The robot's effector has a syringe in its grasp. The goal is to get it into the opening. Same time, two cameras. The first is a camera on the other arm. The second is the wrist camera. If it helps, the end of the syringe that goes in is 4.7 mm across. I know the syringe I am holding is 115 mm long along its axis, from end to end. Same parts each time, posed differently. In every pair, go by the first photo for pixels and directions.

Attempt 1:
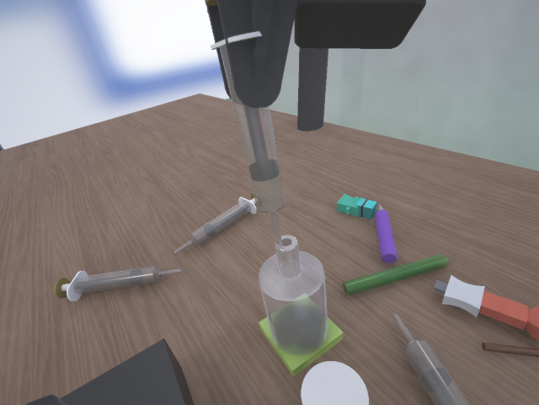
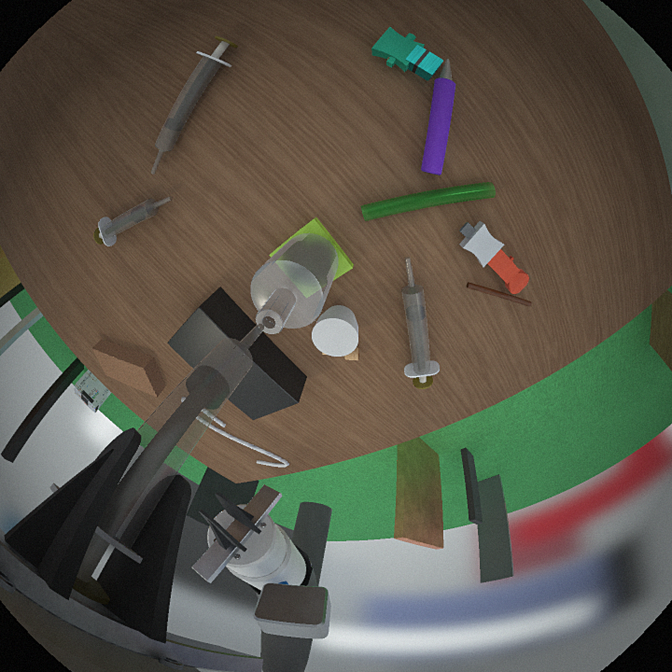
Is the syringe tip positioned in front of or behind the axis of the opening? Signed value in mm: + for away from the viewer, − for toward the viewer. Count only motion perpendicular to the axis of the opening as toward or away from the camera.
-1
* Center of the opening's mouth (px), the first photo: (286, 242)
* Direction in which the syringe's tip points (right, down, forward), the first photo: [0.18, 0.88, 0.44]

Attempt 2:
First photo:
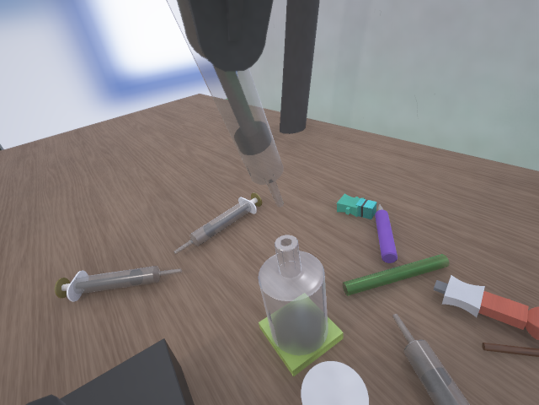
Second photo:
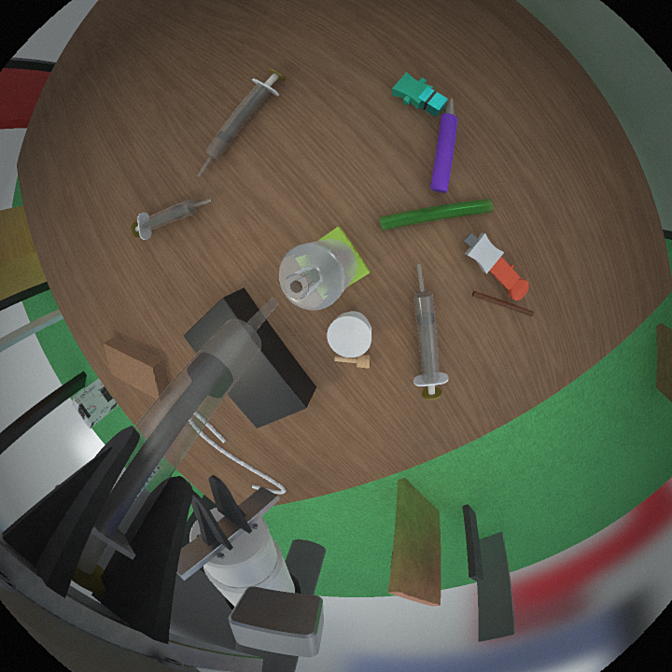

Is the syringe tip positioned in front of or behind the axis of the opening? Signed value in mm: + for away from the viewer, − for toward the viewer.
0
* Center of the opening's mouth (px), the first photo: (286, 242)
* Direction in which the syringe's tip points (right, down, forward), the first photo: [0.28, 0.62, 0.73]

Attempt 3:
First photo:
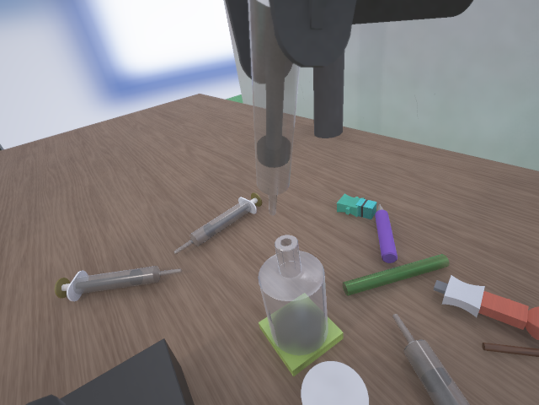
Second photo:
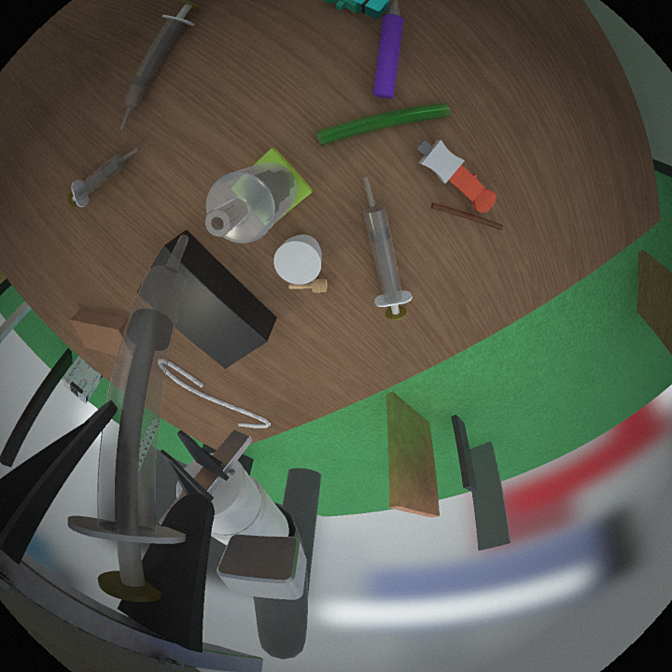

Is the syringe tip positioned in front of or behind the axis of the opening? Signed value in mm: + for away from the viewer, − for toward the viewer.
2
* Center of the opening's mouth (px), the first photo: (286, 242)
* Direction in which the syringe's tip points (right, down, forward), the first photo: [0.00, 0.62, 0.78]
